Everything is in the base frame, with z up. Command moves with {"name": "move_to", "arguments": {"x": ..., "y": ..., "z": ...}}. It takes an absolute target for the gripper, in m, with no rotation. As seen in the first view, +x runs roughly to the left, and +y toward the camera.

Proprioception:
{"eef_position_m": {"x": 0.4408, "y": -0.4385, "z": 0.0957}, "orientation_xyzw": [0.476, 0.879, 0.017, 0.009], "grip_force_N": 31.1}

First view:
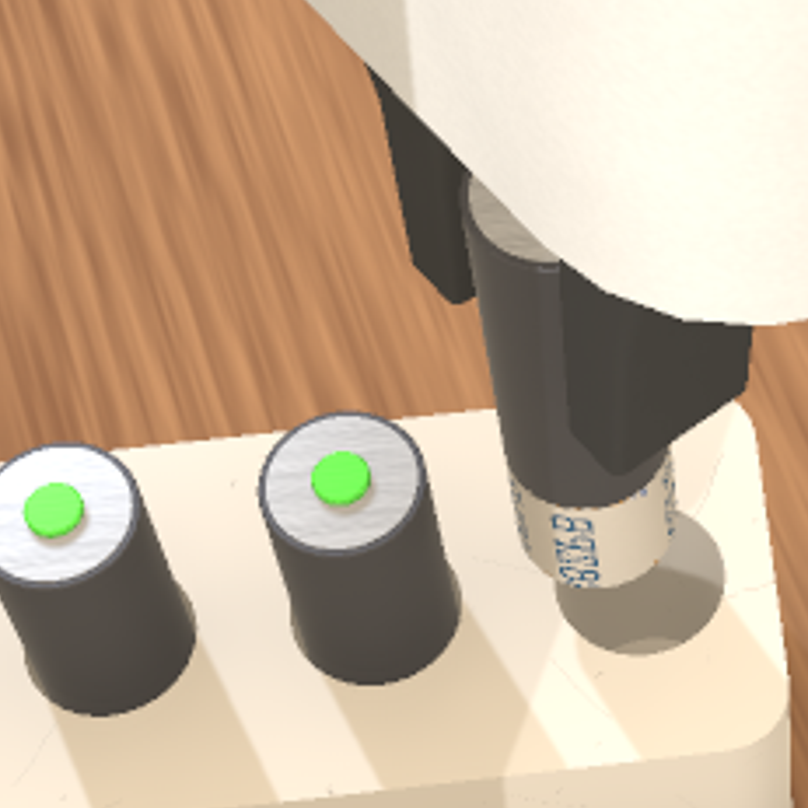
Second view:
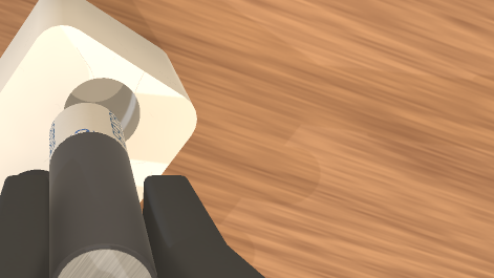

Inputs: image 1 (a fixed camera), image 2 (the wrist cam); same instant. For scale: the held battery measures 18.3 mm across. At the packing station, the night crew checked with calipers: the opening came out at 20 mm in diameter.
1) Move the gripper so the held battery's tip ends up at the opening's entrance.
{"name": "move_to", "arguments": {"x": 0.4367, "y": -0.4357, "z": 0.0855}}
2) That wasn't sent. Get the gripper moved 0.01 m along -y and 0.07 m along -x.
{"name": "move_to", "arguments": {"x": 0.3708, "y": -0.4485, "z": 0.0957}}
